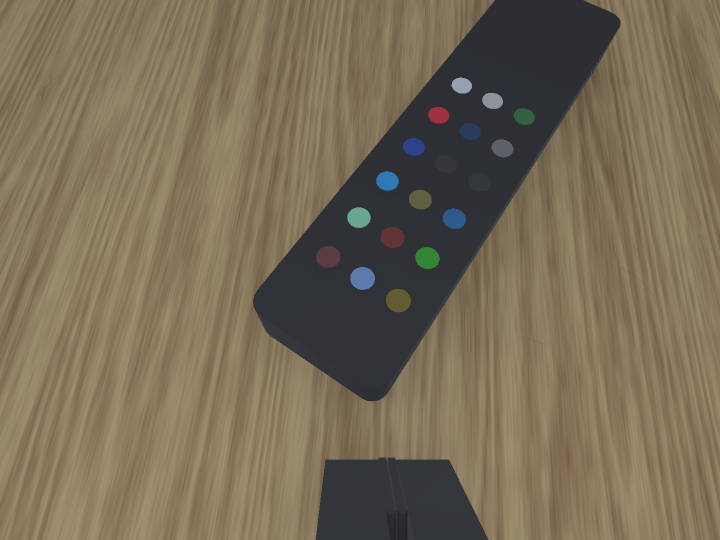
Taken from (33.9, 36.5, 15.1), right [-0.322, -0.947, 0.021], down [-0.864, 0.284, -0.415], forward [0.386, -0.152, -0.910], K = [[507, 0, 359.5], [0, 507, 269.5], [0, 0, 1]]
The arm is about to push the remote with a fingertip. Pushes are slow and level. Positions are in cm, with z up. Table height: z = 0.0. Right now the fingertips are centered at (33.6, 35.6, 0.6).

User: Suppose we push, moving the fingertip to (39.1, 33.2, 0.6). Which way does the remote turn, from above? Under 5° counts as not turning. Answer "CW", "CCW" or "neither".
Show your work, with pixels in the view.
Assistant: The push goes from (386, 499) to (397, 289).
In the view, it goes mostly up.
The center of mass is at (458, 156). Projected to the push's height, it's at (456, 162).
The push's line passes left of the center of mass.
Pushing up, left of the center of mass, turns it clockwise.
Answer: CW
